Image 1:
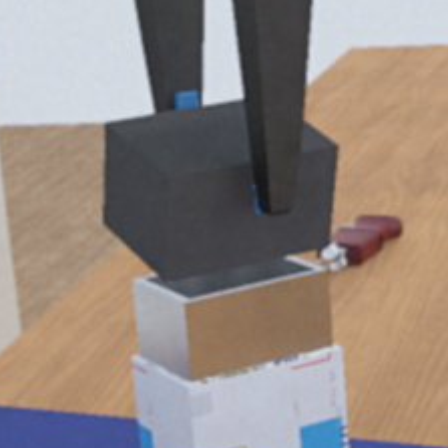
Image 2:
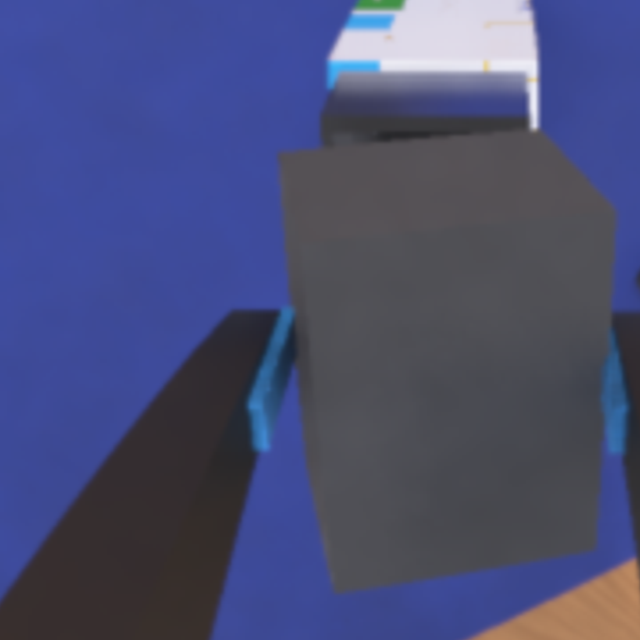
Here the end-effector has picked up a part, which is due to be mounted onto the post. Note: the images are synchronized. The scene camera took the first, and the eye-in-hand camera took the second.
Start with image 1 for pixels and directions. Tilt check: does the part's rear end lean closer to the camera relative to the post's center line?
yes
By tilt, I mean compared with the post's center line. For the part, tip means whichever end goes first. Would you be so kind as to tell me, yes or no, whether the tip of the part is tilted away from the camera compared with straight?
Yes
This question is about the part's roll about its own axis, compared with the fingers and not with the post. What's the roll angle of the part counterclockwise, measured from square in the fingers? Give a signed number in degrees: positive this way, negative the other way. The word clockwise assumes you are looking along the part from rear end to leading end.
0
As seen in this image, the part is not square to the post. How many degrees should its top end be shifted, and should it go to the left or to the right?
7 degrees, to the left
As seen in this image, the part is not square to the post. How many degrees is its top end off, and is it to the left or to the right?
7 degrees, to the right
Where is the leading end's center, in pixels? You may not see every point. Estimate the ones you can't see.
(215, 236)
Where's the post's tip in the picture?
(229, 274)
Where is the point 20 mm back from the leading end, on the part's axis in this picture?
(219, 172)
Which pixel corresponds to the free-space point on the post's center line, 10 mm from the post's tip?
(226, 240)
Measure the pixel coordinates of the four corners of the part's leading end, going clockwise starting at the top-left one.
(102, 224), (262, 193), (329, 248), (164, 283)
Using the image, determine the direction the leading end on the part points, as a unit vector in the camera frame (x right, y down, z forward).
[-0.07, 0.84, 0.54]
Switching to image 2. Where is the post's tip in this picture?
(427, 254)
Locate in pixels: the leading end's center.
(416, 304)
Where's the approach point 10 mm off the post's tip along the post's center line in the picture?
(424, 283)
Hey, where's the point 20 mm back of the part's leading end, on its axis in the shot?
(445, 370)
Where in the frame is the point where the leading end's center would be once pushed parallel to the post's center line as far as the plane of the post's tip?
(420, 270)
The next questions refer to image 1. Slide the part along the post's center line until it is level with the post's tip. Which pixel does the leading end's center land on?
(219, 275)
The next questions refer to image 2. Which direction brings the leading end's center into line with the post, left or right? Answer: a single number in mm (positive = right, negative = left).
0.8
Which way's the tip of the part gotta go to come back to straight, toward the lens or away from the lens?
Toward
